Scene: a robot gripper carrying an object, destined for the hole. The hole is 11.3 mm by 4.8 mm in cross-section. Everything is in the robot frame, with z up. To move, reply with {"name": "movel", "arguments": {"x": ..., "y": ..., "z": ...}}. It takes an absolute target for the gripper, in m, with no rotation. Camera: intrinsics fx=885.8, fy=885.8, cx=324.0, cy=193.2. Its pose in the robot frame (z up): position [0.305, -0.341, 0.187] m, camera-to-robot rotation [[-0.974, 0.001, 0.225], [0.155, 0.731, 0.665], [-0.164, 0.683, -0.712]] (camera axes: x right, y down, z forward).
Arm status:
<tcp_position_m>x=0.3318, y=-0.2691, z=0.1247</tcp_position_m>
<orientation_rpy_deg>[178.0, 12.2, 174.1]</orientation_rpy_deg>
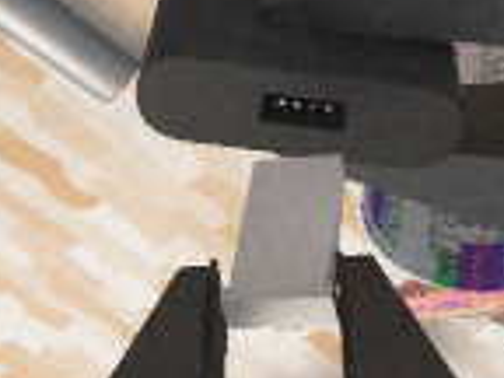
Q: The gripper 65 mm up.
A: {"name": "movel", "arguments": {"x": 0.3318, "y": -0.2691, "z": 0.1897}}
